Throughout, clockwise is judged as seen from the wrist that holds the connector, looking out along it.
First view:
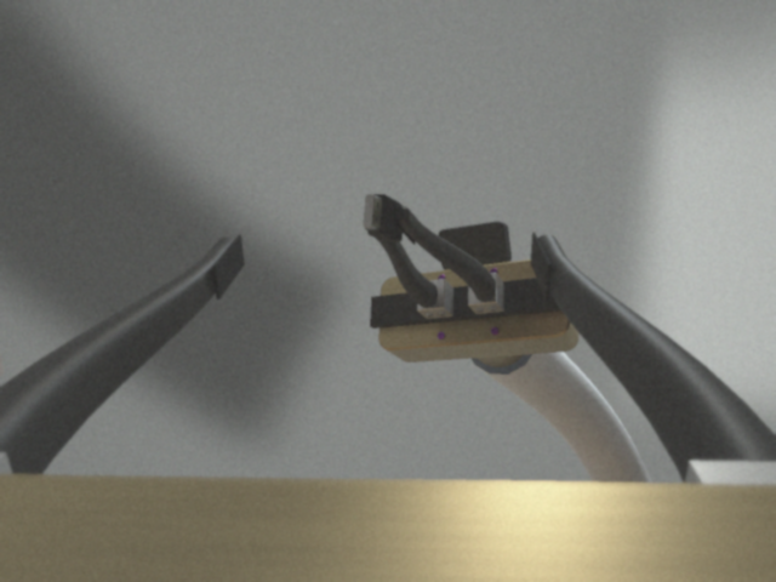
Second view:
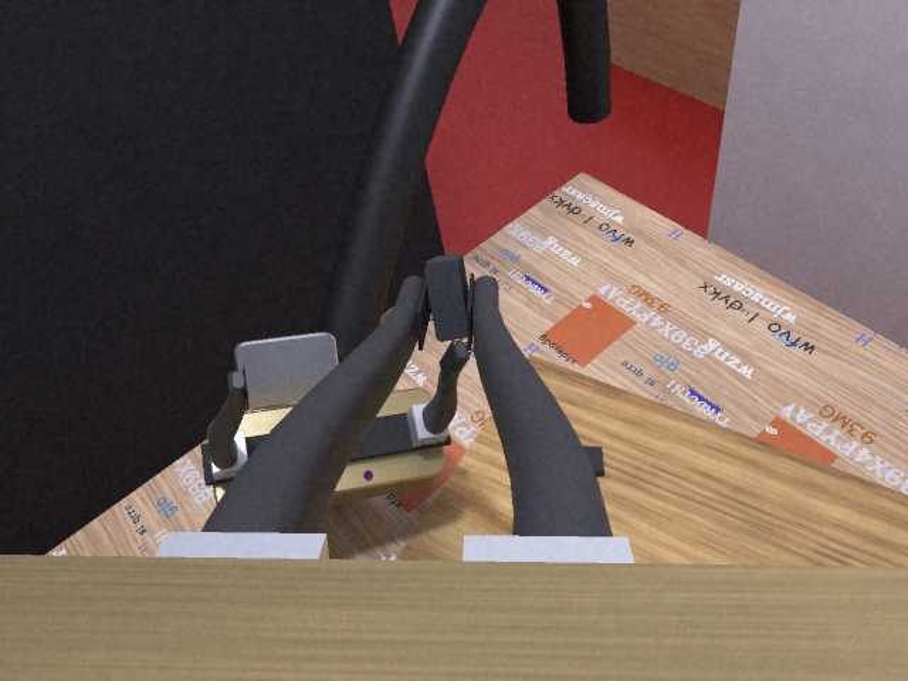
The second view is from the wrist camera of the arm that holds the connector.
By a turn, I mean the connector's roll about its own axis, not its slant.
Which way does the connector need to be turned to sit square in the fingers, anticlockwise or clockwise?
clockwise
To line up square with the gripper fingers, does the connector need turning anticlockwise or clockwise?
clockwise
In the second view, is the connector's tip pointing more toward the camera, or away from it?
away
